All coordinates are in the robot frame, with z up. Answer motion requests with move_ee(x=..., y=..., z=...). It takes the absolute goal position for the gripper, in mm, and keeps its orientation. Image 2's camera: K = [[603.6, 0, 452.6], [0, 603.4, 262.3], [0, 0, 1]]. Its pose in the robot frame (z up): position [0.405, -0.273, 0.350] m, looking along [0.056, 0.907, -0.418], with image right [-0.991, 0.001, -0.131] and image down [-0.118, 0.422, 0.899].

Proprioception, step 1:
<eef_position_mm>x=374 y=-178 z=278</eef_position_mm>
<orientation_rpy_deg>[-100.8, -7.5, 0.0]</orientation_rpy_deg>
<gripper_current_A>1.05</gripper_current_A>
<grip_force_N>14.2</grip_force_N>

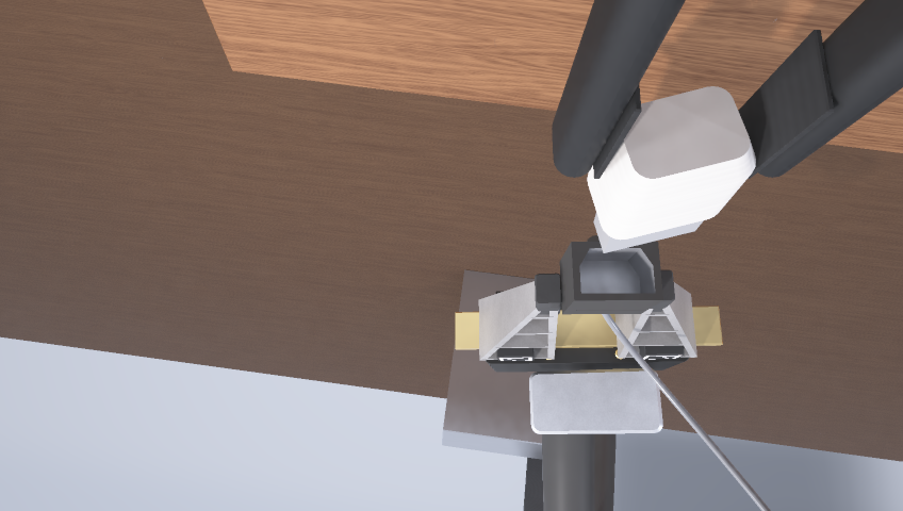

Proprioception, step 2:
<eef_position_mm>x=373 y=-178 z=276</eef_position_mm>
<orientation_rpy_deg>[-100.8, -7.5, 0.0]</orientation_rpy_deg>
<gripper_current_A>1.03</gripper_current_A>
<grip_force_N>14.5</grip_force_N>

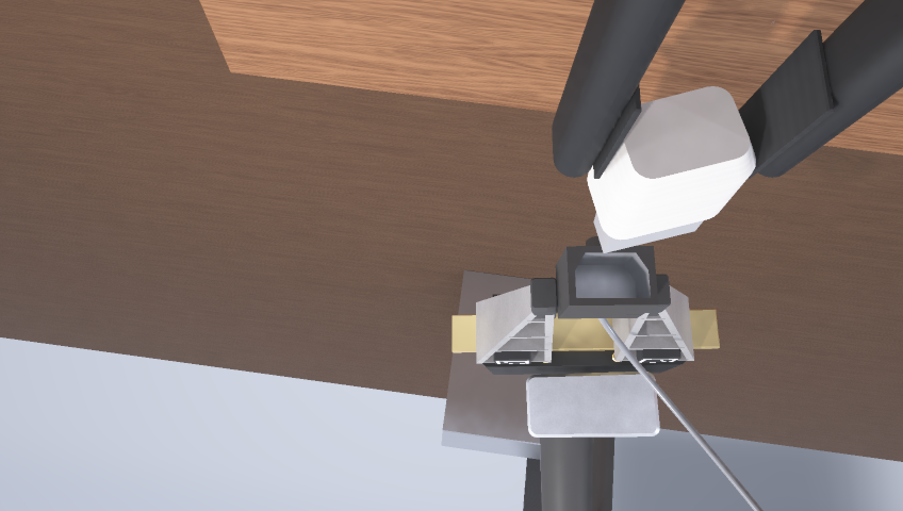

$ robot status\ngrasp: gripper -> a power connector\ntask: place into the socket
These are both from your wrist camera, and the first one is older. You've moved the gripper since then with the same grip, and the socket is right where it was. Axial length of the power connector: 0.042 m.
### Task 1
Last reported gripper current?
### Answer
1.03 A
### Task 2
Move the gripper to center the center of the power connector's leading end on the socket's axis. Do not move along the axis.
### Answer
move_ee(x=369, y=-177, z=280)
